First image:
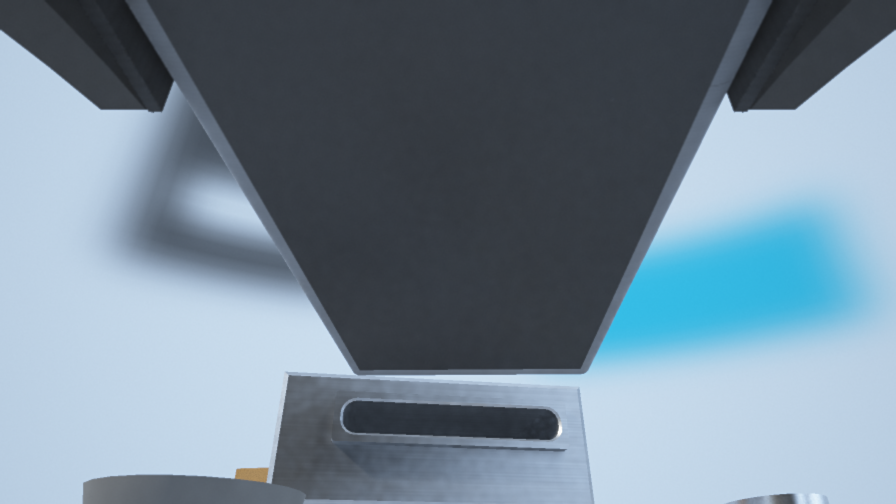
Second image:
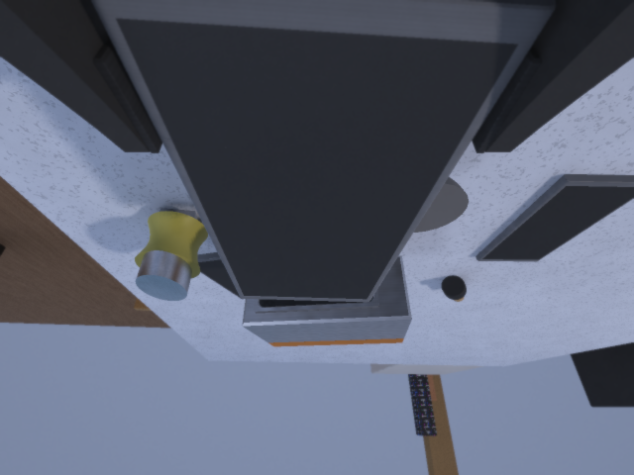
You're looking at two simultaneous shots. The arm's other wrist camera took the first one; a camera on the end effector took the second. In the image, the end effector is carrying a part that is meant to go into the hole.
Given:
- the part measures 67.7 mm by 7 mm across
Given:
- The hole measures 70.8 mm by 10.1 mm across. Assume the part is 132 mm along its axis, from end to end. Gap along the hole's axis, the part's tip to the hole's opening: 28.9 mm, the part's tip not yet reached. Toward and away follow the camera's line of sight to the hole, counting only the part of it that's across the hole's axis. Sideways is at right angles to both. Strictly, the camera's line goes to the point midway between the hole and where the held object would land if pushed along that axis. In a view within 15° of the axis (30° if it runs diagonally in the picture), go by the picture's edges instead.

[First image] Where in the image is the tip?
[469, 363]
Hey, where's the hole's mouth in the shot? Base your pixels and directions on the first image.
[453, 419]
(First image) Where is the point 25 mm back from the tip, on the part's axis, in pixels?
[467, 328]
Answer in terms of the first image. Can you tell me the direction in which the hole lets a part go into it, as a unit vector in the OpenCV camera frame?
[-0.16, 0.52, 0.84]
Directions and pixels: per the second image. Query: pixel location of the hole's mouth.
[314, 296]
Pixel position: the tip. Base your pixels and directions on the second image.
[305, 294]
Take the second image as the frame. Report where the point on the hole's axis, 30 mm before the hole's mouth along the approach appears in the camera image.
[304, 277]
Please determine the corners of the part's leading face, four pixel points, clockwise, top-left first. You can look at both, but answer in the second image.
[241, 285], [369, 289], [370, 302], [239, 298]
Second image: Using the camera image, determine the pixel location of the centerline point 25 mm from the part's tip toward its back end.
[306, 274]
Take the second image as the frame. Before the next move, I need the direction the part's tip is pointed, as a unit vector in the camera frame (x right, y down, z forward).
[-0.05, 0.52, 0.85]
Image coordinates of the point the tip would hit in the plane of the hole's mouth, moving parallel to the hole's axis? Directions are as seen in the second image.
[315, 309]
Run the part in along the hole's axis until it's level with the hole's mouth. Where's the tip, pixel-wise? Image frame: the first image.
[452, 393]
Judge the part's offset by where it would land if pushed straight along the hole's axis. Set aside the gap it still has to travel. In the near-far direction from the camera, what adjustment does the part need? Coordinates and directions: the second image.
Move it farther from the camera.
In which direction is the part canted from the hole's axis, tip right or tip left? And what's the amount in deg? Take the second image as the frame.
left, 10.9 degrees
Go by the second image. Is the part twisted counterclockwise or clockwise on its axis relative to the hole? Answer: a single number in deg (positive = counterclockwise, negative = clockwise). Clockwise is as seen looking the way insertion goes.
-0.7
